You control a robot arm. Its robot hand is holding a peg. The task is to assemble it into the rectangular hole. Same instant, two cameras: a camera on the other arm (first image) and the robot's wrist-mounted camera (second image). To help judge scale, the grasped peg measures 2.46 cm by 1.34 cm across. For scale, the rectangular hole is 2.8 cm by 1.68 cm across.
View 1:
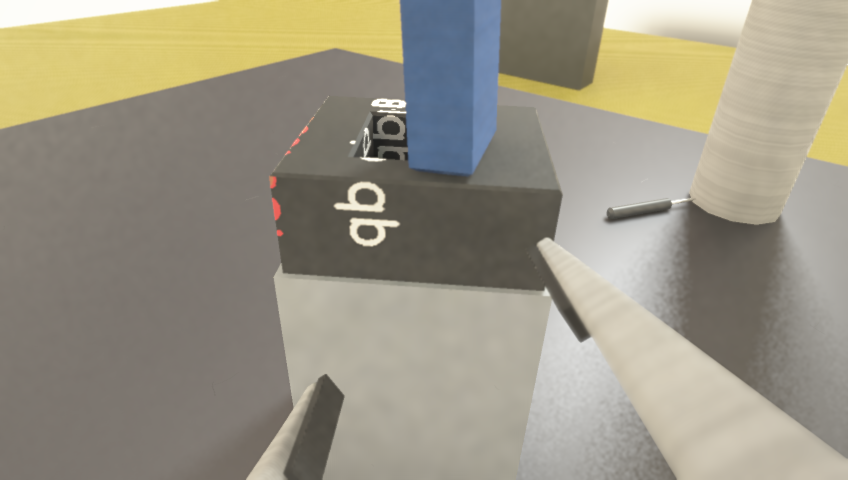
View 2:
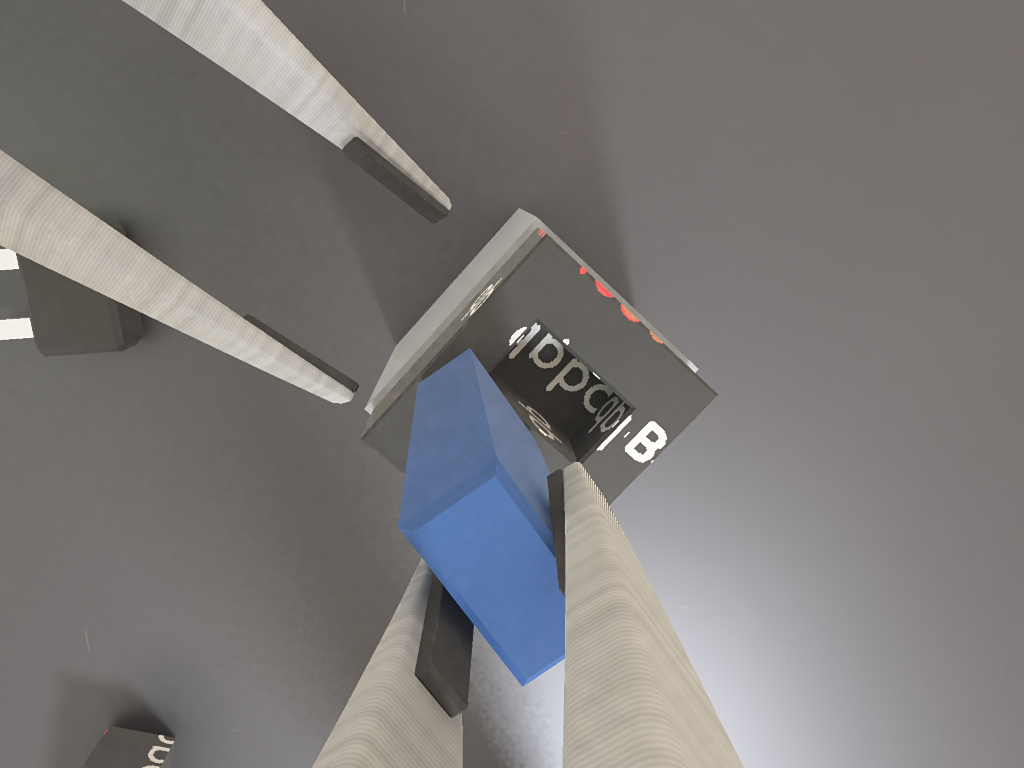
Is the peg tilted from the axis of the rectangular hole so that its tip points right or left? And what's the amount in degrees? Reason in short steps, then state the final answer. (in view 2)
Tip at x=477, y=411
50 mm back along its center line: x=491, y=484
If it were straight, that would be at x=477, y=499
The difference has a component of 17.1 px right
At about 6.5 px/mm, that's 17.1 / 6.5 = 2.6 mm
Its tail end leans asin(2.6 / 50) = 3° that way, so its tip points left
Answer: 3 degrees left

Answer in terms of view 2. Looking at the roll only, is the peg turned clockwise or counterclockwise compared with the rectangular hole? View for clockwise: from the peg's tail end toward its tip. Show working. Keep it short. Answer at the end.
Across its tip, its midline runs from x=456, y=425 to x=498, y=396
Matched to the rectangular hole, that would run from x=460, y=430 to x=494, y=392
So it's rolled about 13° clockwise
Answer: clockwise

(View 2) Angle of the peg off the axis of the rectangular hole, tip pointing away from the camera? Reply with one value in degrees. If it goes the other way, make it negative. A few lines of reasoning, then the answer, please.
If it were straight, the peg would be seen about 16° from end-on
It's seen about 13° from end-on
Its tail end leans 16 - 13 = 3° closer to the camera, so its tip points farther from the camera
Answer: 3
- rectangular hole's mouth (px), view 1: x=397, y=134
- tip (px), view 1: x=455, y=152
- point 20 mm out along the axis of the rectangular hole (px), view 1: x=398, y=48
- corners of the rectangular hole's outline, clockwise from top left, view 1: x=372, y=112, x=436, y=116, x=428, y=160, x=352, y=155
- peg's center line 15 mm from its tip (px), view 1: x=455, y=85
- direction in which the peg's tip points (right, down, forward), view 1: [0.03, 0.85, 0.53]
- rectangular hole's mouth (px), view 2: x=557, y=394
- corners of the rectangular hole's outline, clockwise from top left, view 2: x=536, y=322, x=631, y=408, x=578, y=463, x=483, y=380
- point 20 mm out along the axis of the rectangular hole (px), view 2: x=568, y=421
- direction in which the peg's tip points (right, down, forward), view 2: [-0.09, -0.19, 0.98]
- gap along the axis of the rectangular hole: 0.7 mm
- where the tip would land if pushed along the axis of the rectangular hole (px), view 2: x=477, y=410
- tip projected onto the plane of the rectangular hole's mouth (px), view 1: x=455, y=155

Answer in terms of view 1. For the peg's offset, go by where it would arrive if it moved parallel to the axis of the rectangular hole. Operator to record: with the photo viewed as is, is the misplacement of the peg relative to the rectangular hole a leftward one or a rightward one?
Rightward

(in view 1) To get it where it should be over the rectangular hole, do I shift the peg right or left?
left
